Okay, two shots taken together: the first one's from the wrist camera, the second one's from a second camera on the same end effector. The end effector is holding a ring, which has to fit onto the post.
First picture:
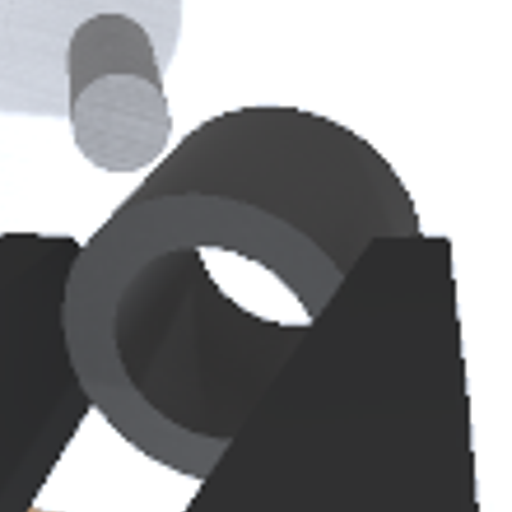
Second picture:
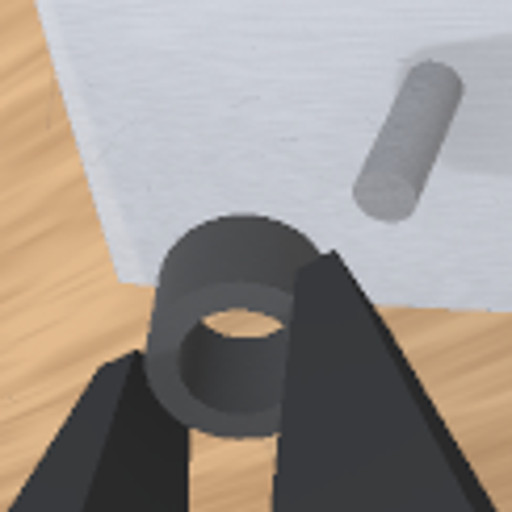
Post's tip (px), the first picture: [121, 123]
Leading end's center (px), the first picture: [285, 239]
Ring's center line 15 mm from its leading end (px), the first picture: [230, 322]
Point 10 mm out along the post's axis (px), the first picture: [126, 154]
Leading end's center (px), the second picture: [244, 289]
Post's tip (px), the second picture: [384, 196]
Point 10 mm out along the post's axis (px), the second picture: [363, 242]
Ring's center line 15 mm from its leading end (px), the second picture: [241, 347]
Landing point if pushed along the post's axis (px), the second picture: [299, 190]
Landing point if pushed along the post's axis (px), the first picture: [251, 163]
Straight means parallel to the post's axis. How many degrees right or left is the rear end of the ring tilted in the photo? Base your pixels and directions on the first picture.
24° left.
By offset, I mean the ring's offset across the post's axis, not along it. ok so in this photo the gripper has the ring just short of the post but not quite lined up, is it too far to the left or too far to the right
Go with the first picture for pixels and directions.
too far to the right
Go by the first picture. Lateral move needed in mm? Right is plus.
-10.2 mm
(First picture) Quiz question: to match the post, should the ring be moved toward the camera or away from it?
Toward it
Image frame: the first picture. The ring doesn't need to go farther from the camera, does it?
No, it doesn't.
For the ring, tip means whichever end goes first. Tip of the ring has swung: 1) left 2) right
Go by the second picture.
1
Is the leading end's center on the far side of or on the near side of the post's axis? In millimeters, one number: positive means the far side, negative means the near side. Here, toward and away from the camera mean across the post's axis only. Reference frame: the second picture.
5.7
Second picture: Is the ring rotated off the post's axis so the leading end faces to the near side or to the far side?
Far side
